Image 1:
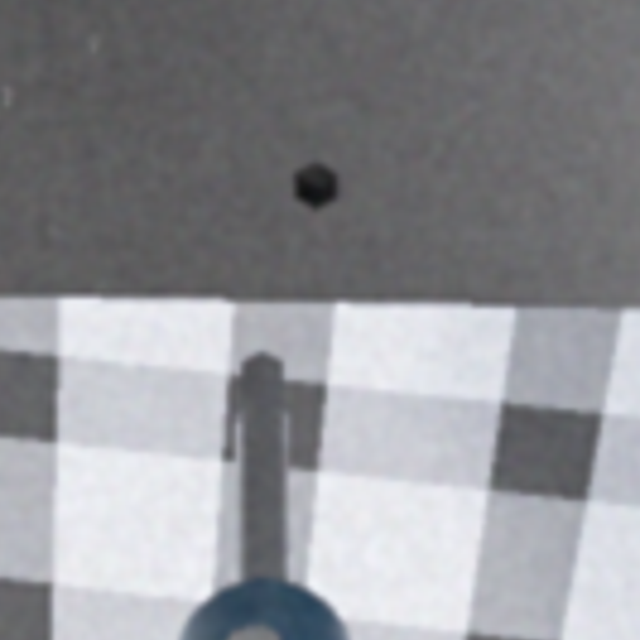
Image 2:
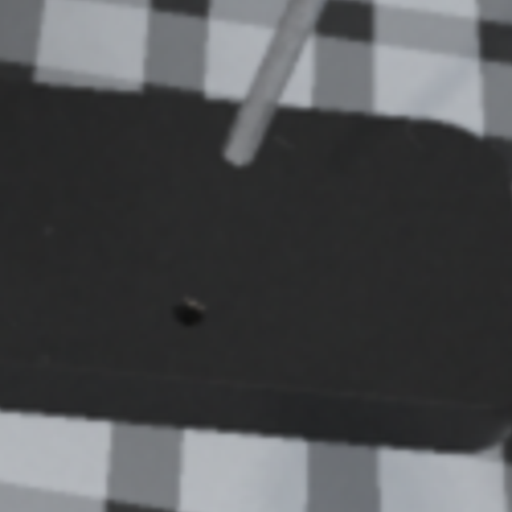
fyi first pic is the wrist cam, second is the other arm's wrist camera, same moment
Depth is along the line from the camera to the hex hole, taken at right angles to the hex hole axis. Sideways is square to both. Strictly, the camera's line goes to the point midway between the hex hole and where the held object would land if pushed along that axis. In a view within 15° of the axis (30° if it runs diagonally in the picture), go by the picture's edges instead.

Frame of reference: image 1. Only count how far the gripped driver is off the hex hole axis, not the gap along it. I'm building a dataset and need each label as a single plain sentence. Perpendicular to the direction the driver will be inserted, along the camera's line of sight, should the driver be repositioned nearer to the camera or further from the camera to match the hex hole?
It should be repositioned nearer to the camera.

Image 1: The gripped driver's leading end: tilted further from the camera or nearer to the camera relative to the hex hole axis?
further

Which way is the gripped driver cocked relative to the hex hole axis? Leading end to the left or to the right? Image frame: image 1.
left

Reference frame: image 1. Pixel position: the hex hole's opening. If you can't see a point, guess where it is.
(315, 186)

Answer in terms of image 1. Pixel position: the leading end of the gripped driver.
(262, 371)

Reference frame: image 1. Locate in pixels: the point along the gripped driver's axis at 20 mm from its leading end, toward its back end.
(262, 480)

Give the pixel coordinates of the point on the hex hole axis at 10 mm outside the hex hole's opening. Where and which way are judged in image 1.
(303, 234)

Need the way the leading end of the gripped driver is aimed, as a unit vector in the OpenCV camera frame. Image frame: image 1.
[0.07, -0.55, 0.83]

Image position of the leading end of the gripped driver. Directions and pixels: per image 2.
(236, 156)

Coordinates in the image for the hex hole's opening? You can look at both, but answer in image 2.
(188, 313)

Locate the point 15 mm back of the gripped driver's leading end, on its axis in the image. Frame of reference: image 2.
(281, 56)

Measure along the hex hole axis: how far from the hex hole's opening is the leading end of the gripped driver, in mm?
31.3 mm

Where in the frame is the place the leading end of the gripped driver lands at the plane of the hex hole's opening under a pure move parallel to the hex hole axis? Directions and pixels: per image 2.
(181, 322)

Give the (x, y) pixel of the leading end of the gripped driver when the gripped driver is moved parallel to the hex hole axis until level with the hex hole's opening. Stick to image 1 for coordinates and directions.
(304, 203)

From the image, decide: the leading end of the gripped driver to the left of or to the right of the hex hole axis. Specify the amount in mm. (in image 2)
0.5 mm left

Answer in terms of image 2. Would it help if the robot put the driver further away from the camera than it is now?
Yes

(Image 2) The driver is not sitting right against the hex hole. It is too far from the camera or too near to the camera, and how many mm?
Too near to the camera, by 1.8 mm.
